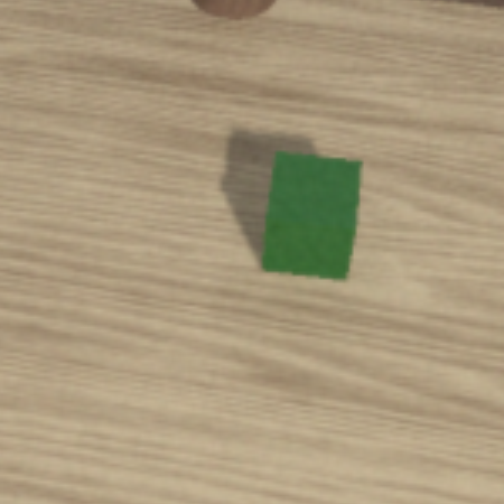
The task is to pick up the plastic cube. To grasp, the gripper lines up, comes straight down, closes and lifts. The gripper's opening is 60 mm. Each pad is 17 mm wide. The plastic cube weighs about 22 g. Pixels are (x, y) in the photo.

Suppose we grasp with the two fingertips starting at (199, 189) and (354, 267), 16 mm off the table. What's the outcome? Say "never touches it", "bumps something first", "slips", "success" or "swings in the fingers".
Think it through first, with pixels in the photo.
Way in: clear.
The fingers overlap it by 13 mm from their tips.
Width at the pads: 32 mm
Once gripped, the pads press on it about 10° from head-on.
Weight: about 22 g
Center of mass: (311, 216), 11 mm horizontally from the middle of where it's gripped
The pads can hold that.
Answer: success
